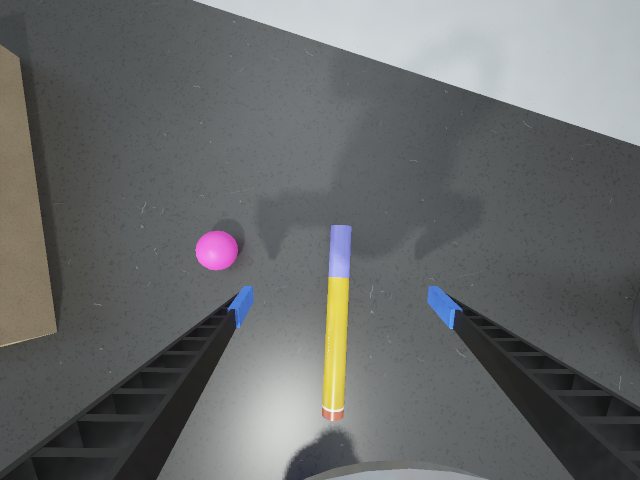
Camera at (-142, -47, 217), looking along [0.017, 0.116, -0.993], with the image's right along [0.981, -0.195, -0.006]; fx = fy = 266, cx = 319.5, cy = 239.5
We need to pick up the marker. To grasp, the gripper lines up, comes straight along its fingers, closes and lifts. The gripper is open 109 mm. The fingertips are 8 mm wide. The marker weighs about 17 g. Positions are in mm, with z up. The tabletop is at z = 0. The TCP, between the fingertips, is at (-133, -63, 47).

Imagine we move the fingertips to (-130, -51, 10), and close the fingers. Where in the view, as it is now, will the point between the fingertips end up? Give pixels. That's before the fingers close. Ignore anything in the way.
(337, 273)

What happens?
It's held firmly, and lifts cleanly.
